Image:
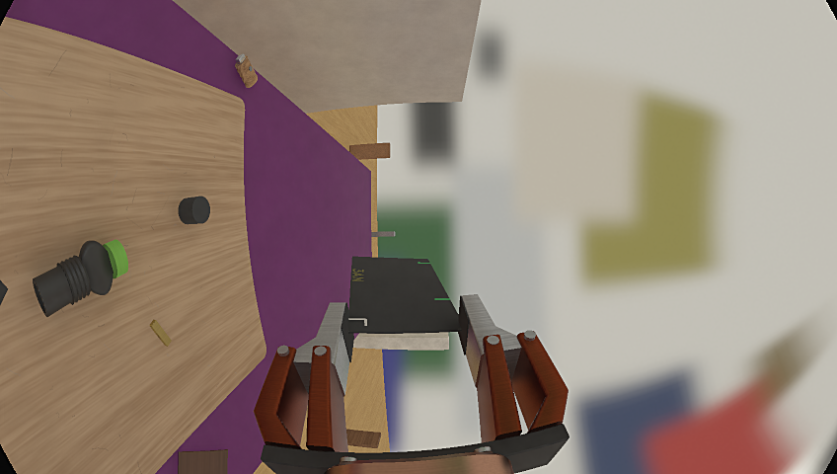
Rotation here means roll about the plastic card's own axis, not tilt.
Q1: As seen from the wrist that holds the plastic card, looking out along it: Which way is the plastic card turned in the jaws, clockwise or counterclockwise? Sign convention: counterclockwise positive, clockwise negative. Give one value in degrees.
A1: -8
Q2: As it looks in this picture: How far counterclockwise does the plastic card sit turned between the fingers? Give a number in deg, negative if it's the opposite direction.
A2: -8
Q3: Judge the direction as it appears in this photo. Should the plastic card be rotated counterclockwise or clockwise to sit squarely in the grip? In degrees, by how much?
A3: counterclockwise, 8 deg
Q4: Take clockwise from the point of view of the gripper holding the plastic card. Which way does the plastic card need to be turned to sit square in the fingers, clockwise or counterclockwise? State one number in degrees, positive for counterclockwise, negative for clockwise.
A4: 8
